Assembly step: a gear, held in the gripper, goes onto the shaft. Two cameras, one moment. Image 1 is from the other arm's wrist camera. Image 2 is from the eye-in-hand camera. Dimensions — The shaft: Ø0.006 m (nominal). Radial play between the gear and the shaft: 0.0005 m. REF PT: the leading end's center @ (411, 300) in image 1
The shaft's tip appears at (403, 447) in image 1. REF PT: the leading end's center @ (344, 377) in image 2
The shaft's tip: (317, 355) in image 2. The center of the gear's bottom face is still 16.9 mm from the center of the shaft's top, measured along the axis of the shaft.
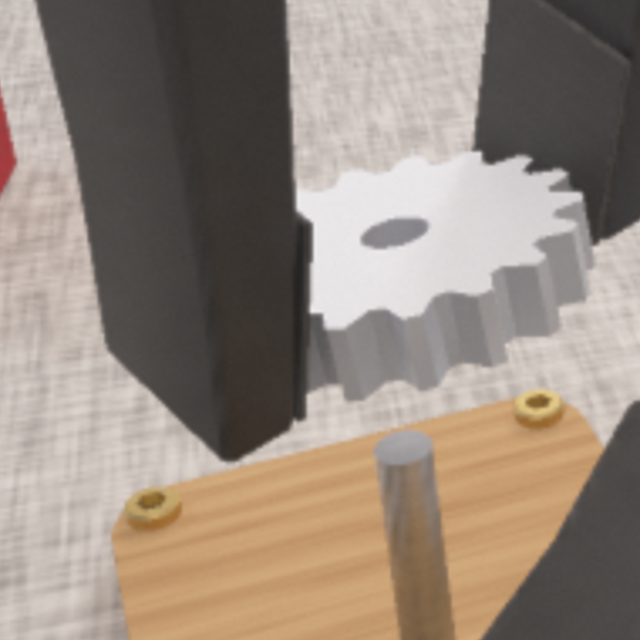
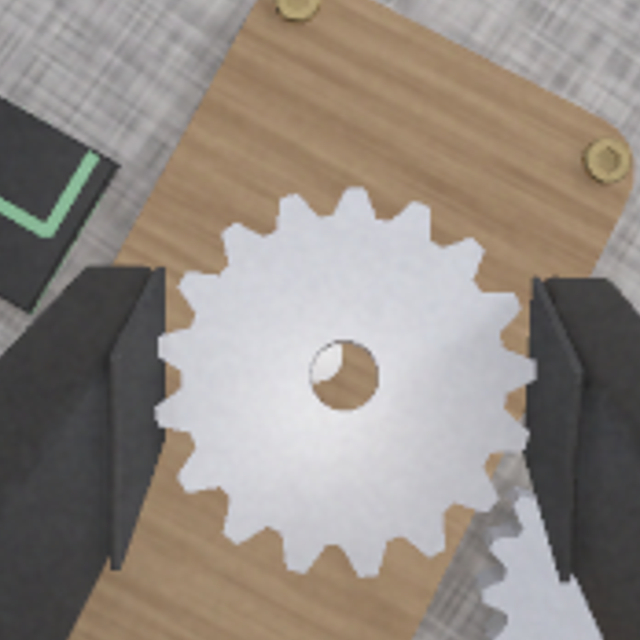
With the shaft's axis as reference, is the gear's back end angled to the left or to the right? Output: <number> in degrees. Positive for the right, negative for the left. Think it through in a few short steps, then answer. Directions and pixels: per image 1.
Leading end at (411, 300)
10 mm back along its center line: (389, 212)
If it were straight, that would be at (400, 213)
The difference has a component of 10.3 px to the left
At about 10.37 px/mm, that's 10.3 / 10.37 = 1.0 mm
Its back end leans asin(1.0 / 10) = 6° that way, so its leading end points to the right
Answer: -6
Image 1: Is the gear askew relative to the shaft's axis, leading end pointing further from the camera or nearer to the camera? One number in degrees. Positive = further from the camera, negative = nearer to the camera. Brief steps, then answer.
Leading end at (411, 300)
10 mm back along its center line: (389, 212)
If it were straight, that would be at (400, 213)
The difference has a component of 3.6 px further from the camera
At about 4.75 px/mm, that's 3.6 / 4.75 = 0.8 mm
Its back end leans asin(0.8 / 10) = 5° that way, so its leading end points nearer to the camera
Answer: -5
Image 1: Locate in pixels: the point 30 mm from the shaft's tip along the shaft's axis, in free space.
(370, 193)
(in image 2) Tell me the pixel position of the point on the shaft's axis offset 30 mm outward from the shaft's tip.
(320, 382)
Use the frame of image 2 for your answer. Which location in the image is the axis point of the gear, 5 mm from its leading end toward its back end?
(344, 376)
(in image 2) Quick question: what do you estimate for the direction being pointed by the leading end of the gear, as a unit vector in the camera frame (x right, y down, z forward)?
[0.00, 0.25, 0.97]
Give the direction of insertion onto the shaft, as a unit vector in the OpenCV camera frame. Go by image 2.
[-0.03, 0.13, 0.99]
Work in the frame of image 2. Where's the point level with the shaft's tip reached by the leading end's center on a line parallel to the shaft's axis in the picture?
(339, 362)
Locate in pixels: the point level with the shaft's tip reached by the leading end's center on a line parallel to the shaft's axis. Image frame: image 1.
(427, 437)
